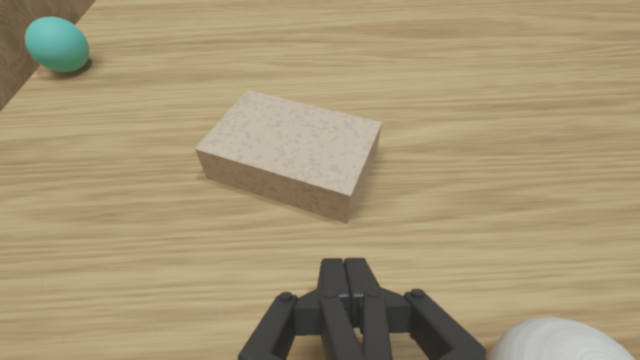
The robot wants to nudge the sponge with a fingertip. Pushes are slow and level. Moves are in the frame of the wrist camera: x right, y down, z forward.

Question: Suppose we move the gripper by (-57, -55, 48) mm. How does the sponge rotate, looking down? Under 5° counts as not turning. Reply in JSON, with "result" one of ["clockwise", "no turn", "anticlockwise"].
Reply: {"result": "clockwise"}

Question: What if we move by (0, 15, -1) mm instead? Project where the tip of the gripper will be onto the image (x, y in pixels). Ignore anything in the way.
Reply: (343, 305)

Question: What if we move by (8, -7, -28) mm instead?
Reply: (370, 273)

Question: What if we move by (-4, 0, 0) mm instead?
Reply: (333, 271)
